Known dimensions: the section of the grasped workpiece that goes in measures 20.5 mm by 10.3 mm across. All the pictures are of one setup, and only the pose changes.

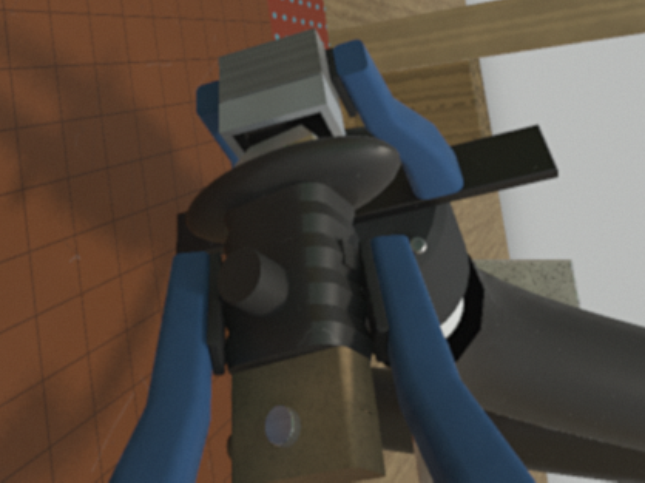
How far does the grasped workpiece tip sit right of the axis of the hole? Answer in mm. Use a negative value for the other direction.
0

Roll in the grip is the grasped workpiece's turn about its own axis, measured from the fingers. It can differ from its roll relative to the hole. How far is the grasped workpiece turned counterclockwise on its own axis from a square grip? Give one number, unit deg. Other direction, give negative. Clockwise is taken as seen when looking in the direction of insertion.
31

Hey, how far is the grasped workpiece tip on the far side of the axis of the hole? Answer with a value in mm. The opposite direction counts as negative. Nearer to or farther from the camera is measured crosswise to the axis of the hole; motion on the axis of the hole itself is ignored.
0

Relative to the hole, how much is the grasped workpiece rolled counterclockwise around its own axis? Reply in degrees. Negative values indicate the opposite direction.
14
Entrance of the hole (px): [283, 136]
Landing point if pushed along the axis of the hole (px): [283, 135]
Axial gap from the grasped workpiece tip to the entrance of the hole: 2 mm

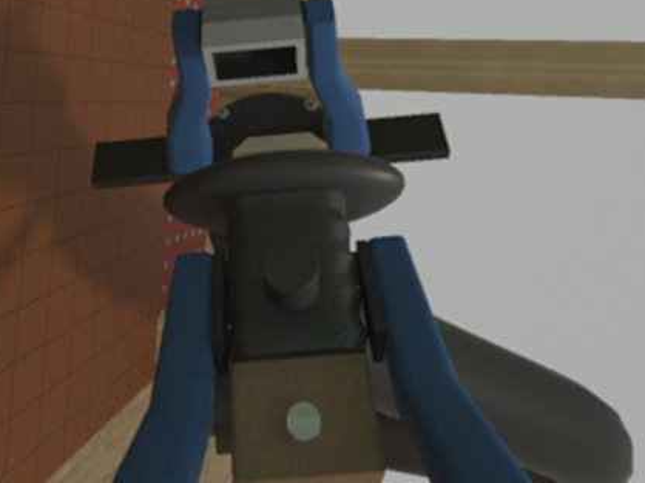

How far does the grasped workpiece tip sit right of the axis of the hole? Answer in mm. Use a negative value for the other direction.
4

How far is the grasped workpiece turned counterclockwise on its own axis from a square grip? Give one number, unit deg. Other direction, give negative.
0

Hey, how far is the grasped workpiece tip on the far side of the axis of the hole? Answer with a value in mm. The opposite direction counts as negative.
0

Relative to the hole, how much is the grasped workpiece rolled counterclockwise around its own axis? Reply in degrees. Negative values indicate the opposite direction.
0
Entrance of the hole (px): [255, 63]
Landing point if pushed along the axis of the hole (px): [272, 61]
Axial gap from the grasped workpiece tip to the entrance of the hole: 25 mm

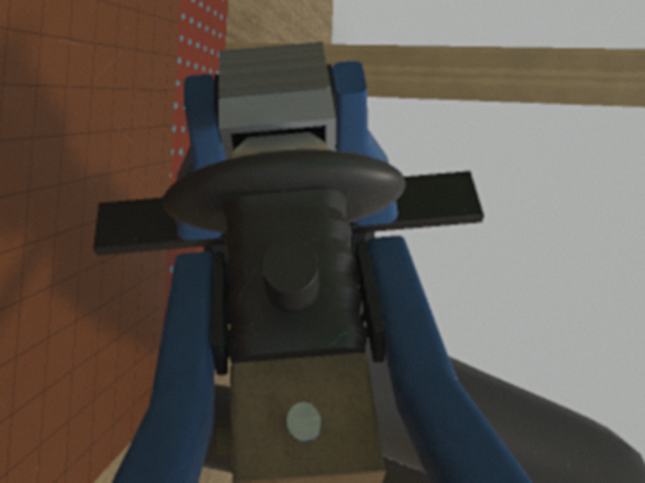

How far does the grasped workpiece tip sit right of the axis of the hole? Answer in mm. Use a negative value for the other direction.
0

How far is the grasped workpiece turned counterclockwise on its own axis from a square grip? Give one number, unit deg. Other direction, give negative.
0

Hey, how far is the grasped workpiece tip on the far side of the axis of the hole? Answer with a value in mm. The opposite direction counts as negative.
0

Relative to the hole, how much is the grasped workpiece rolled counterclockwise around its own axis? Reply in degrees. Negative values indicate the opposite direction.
0
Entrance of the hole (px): [279, 143]
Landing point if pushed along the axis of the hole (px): [279, 143]
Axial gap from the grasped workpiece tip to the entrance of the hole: 0 mm

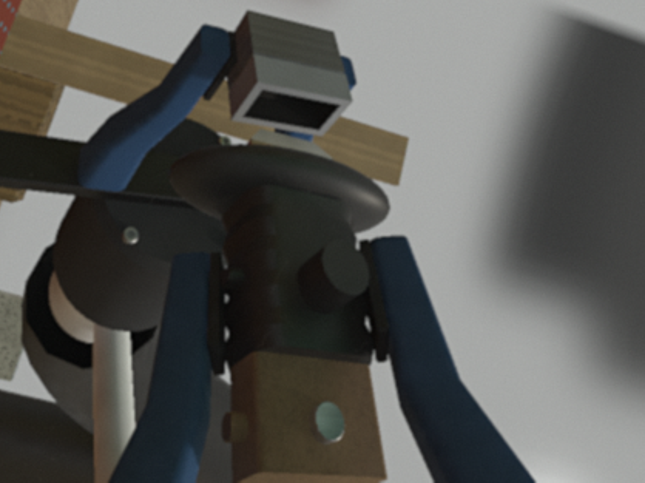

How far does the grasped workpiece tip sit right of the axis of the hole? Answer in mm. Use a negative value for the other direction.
-4

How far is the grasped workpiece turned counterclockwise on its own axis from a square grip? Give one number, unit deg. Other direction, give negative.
-32

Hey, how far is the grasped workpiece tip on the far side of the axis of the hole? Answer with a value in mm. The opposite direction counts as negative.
-3

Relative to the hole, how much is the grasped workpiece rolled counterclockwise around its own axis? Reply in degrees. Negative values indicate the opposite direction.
-2
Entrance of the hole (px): [292, 110]
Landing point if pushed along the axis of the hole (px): [274, 107]
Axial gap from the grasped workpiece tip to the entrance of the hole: 10 mm

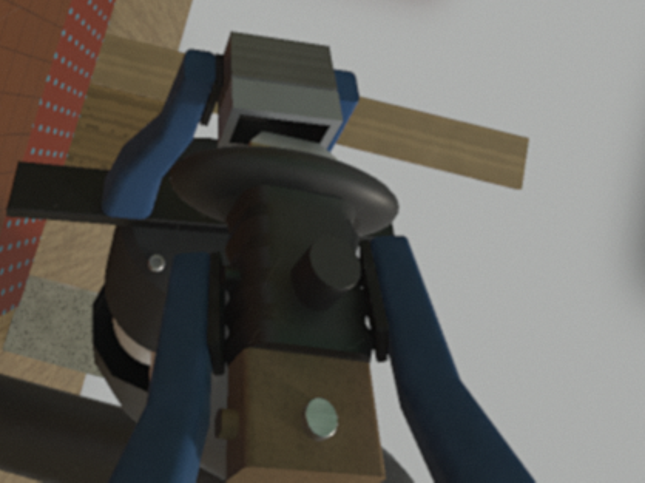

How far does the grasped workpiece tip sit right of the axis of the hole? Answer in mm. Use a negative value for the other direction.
1

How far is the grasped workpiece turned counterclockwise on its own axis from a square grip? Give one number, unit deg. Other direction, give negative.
-25

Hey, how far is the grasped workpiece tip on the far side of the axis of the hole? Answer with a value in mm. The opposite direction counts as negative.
2

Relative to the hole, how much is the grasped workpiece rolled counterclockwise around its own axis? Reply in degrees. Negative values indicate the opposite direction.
-6
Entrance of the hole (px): [279, 134]
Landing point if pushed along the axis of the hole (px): [284, 138]
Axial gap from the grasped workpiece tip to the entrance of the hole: 2 mm

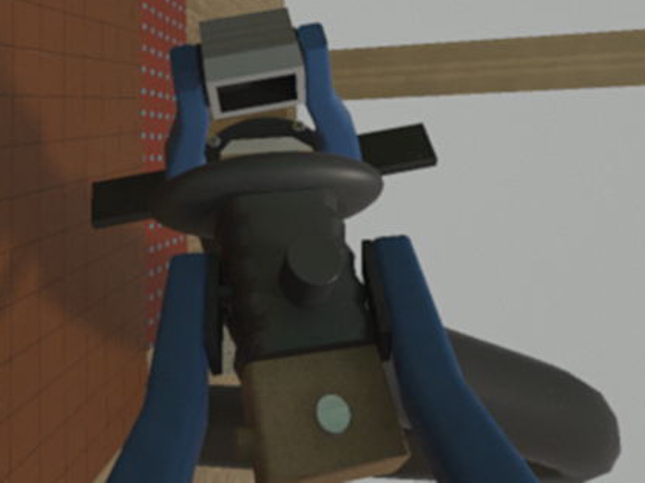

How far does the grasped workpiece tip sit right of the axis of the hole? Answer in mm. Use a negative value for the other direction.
-2

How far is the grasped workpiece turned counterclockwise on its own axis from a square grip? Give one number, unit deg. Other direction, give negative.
-13

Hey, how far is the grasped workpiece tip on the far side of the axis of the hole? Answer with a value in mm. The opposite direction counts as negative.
-10

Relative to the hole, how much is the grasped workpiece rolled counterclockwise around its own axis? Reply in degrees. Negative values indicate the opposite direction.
-13
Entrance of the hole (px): [257, 93]
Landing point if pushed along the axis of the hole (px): [244, 71]
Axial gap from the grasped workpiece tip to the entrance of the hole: 24 mm

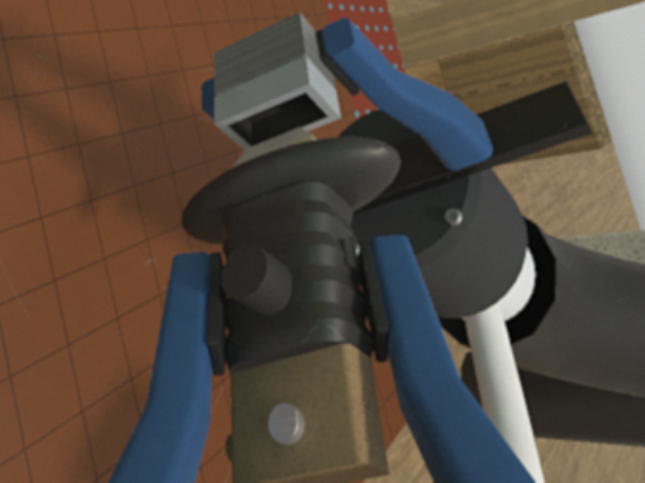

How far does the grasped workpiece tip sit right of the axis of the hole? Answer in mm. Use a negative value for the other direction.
0

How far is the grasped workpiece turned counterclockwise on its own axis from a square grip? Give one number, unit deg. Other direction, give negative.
28

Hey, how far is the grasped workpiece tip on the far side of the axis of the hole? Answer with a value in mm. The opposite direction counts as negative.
0

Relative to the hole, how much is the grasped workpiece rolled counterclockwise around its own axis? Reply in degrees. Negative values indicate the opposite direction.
0
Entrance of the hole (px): [277, 121]
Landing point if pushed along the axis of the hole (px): [279, 120]
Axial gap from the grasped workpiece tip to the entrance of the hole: 7 mm

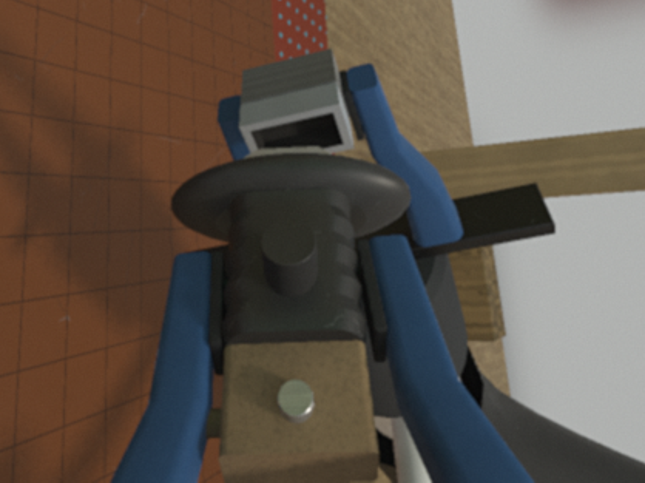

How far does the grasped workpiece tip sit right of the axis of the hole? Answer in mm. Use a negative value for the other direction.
-2

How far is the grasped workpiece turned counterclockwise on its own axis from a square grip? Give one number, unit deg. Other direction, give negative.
0

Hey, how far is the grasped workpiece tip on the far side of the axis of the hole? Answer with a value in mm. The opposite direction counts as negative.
-4

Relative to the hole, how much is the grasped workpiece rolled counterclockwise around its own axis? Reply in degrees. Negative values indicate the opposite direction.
-13
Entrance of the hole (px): [297, 137]
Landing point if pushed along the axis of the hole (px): [287, 125]
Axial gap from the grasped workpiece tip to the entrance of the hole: 11 mm
